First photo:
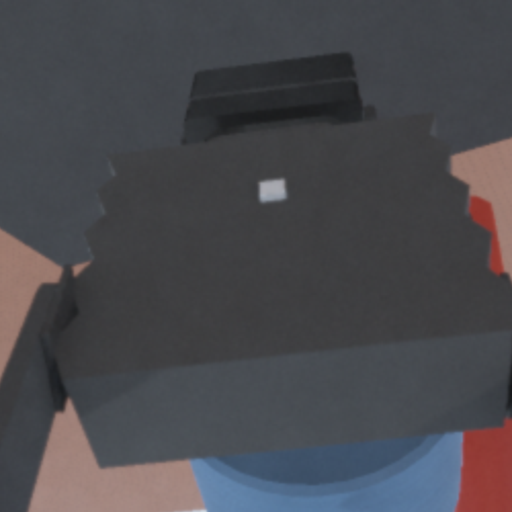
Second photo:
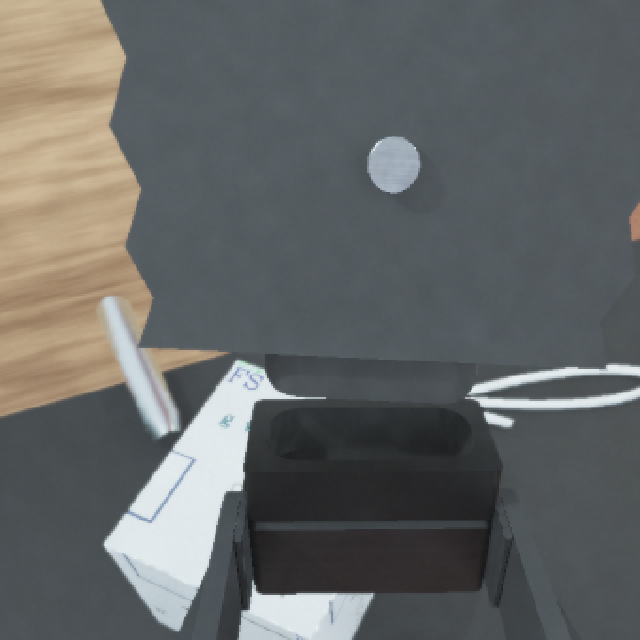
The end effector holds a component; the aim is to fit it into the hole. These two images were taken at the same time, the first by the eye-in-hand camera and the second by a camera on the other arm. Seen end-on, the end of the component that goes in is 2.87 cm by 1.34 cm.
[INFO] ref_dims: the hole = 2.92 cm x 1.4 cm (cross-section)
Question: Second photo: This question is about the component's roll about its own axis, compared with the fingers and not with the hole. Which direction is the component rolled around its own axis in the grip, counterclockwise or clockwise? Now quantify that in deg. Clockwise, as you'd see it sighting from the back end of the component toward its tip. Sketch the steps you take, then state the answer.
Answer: Across its tip, its midline runs from (272, 374) to (465, 382)
Square in the fingers, that would run from (274, 367) to (466, 390)
So it's rolled about 9° counterclockwise
So: Counterclockwise, 9°

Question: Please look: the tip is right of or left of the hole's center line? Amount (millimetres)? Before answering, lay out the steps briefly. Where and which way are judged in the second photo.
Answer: Tip at (369, 378), hole at (370, 432)
Gap along the axis ≈ 7.1 mm
Pushed straight in, it lands at (368, 422)
Its miss has a component of 2.3 px left
Scale that way ≈ 6.91 px/mm
Offset = 2.3 / 6.91 = 0.3 mm
So: Left, 0.3 mm

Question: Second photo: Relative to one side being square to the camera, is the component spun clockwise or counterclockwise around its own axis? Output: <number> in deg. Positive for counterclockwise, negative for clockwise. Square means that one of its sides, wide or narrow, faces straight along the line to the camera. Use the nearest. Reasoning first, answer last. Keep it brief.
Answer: Across its tip, its midline runs from (272, 374) to (465, 382)
Square to the camera, that would run from (272, 370) to (466, 386)
So it's rolled about 4° counterclockwise
So: +4

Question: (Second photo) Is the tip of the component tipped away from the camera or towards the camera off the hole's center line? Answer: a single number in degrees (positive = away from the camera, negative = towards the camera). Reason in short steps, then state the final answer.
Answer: If it were straight, the component would be seen about 62° from end-on
It's seen about 63° from end-on
Its back end leans 63 - 62 = 1° away from the camera, so its tip points towards the camera
So: -1

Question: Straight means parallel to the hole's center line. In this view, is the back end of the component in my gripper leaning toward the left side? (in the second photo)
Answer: No

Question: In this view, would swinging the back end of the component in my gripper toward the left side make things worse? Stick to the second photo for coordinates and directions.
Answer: No

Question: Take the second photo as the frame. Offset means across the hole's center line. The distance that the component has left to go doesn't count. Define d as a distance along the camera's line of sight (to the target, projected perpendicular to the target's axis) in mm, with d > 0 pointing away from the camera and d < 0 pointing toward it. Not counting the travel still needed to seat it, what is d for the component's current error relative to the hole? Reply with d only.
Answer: 2.8

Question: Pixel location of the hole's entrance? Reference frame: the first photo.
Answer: (277, 153)

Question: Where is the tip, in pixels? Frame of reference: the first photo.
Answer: (274, 159)

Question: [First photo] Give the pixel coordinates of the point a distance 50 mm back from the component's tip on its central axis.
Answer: (286, 339)

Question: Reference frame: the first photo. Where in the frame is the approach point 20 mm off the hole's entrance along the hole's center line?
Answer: (276, 209)

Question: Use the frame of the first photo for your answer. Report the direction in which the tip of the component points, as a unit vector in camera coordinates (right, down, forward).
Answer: [-0.02, -0.61, 0.79]

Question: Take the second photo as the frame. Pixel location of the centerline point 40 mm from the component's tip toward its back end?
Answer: (396, 42)

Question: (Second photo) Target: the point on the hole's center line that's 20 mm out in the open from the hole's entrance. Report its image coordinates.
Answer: (374, 297)

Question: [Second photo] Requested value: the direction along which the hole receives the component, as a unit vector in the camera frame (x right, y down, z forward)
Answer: [-0.01, 0.81, 0.58]

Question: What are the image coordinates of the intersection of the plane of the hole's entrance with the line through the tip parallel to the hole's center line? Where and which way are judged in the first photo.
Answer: (274, 141)

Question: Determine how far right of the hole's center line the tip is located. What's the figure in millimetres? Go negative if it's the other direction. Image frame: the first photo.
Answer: -0.6
